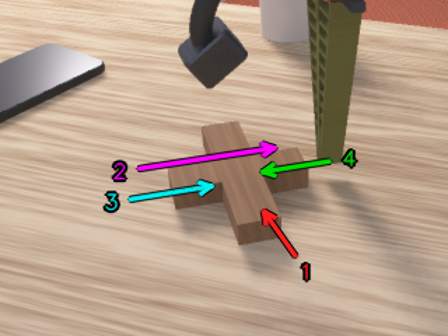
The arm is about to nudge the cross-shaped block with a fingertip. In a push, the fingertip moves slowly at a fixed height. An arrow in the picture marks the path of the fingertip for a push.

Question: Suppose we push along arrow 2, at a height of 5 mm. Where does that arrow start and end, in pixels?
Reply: From (138, 168) to (274, 147)

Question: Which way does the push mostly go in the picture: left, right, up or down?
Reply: right

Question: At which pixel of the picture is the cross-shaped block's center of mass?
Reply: (238, 177)

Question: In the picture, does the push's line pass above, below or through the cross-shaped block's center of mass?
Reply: Above it

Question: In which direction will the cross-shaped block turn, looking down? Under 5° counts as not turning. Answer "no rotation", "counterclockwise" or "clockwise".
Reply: clockwise
